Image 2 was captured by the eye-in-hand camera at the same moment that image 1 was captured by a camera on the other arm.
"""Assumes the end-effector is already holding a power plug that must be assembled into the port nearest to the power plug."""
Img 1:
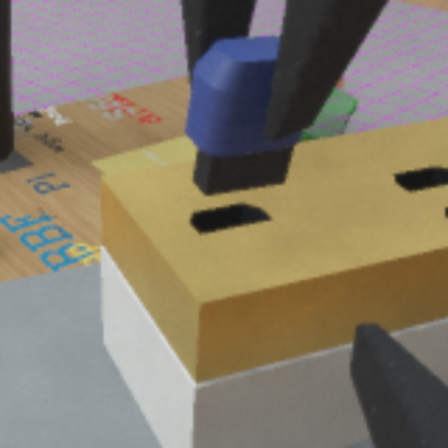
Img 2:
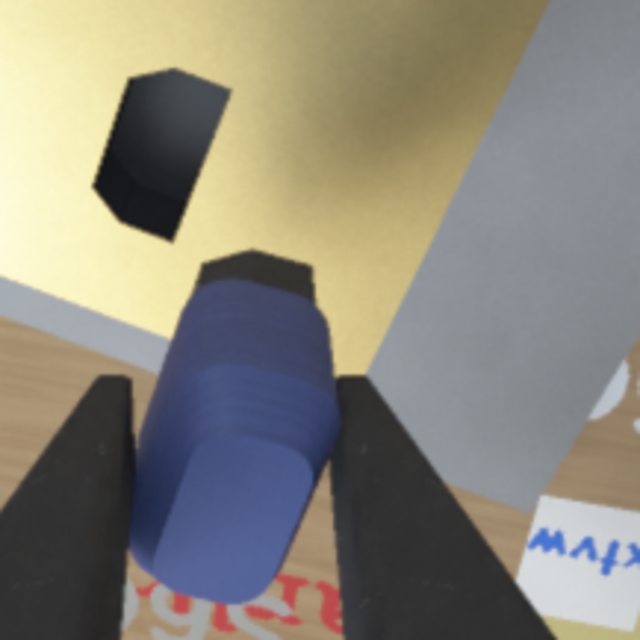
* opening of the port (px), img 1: (227, 217)
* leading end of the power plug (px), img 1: (234, 177)
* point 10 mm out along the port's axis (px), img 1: (229, 186)
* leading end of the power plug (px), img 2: (231, 332)
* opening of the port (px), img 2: (155, 151)
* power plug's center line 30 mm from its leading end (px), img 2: (231, 487)
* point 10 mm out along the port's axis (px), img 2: (140, 185)
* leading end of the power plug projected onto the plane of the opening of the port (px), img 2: (254, 245)
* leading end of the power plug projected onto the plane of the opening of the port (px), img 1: (229, 249)

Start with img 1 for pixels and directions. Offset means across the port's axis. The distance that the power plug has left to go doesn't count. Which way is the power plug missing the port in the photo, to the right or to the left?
It's missing it to the right.

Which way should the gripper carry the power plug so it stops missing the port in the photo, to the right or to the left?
It should carry it to the left.

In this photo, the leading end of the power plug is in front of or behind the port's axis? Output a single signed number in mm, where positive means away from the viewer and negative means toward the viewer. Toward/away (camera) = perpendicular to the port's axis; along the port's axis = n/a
-18.3

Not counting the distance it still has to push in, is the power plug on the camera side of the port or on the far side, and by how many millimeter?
On the camera side, 18.3 mm.

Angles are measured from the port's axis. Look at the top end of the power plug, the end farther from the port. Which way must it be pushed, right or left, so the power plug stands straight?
Left

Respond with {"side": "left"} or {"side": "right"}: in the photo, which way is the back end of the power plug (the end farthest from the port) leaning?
{"side": "right"}

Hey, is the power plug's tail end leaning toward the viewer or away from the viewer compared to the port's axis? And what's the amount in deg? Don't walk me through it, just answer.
toward, 5 degrees

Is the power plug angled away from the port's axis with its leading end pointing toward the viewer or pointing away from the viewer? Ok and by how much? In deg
away, 5 degrees

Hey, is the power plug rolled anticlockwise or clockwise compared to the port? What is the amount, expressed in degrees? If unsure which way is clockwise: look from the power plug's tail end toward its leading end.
anticlockwise, 2 degrees

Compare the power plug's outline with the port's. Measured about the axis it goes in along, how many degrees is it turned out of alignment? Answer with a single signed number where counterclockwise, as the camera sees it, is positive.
+2 degrees

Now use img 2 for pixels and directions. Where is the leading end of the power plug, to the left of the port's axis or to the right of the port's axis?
right
